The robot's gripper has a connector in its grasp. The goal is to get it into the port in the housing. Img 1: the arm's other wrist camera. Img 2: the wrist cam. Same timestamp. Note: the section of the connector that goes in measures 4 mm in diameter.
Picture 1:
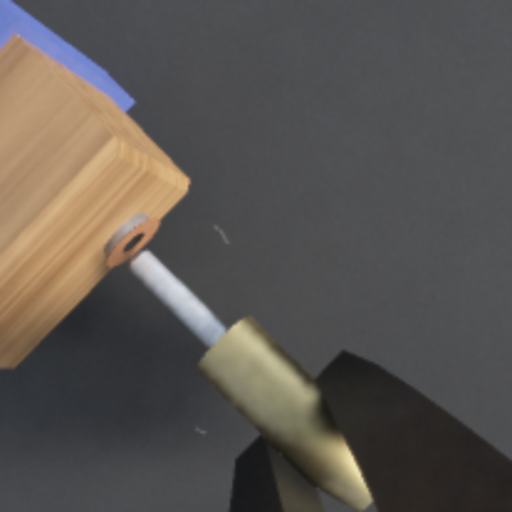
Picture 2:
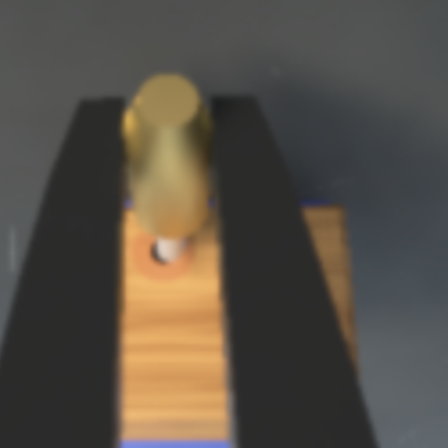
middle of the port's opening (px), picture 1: (133, 242)
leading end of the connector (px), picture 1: (136, 257)
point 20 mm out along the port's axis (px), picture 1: (225, 341)
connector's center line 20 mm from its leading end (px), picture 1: (233, 353)
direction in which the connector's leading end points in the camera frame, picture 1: [-0.69, -0.69, 0.20]
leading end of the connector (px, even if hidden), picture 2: (170, 250)
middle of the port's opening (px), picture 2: (163, 251)
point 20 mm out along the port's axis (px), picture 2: (167, 201)
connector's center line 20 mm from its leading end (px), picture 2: (169, 198)
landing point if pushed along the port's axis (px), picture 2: (170, 255)
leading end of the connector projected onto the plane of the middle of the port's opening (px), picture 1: (126, 247)
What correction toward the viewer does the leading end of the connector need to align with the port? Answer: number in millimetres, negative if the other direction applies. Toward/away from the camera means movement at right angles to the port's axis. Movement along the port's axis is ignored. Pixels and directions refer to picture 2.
0
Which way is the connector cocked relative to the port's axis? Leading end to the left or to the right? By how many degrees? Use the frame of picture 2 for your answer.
2.5° right
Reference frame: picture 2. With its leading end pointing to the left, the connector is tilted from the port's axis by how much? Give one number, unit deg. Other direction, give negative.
-2.5
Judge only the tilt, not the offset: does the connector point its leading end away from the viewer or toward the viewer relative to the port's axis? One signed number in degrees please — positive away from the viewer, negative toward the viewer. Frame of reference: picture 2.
0.0
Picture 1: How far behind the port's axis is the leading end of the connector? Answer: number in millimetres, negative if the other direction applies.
0
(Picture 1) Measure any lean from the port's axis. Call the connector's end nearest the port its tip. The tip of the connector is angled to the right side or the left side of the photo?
It is angled to the left side.
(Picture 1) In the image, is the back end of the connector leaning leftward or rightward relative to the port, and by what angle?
Rightward, 2.5°
